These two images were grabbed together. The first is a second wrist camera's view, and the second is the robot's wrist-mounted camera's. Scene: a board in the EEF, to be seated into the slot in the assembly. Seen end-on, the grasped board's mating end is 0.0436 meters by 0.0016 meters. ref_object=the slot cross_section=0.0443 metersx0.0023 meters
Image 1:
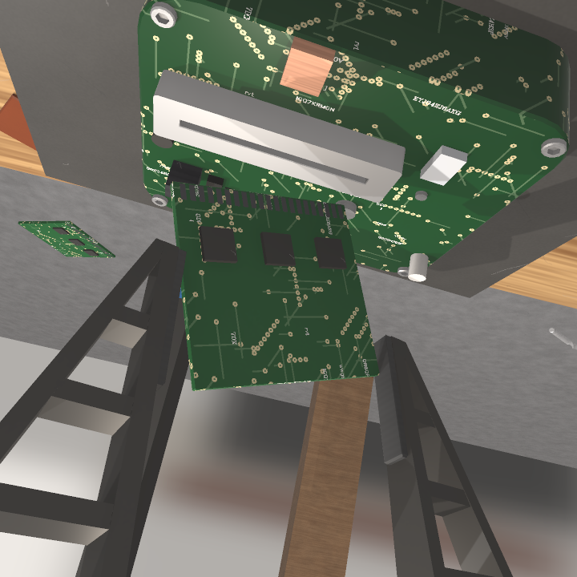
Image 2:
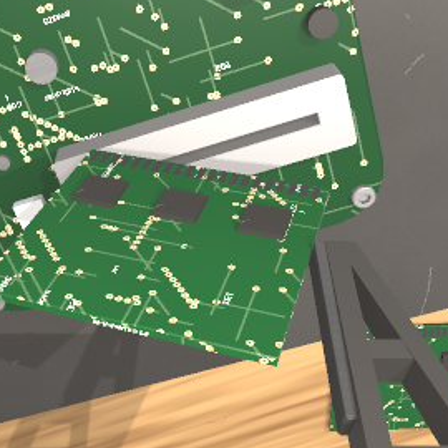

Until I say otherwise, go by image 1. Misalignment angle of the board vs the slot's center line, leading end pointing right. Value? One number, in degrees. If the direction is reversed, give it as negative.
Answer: -21.0
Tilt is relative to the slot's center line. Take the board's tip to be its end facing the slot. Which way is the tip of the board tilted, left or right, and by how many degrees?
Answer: Left, 21.0 degrees
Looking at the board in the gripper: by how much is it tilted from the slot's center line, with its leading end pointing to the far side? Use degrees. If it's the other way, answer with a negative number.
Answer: -1.3
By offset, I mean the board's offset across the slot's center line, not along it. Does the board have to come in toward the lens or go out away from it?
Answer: in
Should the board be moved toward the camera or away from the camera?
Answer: toward the camera
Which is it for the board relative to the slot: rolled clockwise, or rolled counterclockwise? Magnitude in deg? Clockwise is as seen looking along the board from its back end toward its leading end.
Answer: 18.3 deg clockwise
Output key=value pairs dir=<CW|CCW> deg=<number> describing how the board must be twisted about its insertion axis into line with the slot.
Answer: dir=CCW deg=18.3
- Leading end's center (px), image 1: (264, 195)
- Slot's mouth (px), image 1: (275, 153)
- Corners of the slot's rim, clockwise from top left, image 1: (180, 120), (368, 179), (364, 184), (179, 126)
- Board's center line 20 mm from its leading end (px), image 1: (278, 279)
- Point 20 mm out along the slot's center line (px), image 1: (256, 229)
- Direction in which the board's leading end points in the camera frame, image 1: [-0.16, -0.94, 0.29]
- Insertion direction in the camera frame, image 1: [0.20, -0.91, 0.37]
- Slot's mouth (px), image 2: (203, 153)
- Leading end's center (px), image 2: (205, 171)
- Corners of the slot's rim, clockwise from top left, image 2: (92, 181), (317, 113), (319, 124), (96, 191)
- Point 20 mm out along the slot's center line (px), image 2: (211, 201)
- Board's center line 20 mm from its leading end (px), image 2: (169, 234)
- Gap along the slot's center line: 10.5 mm
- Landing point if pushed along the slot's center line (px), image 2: (201, 147)
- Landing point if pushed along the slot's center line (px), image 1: (274, 156)
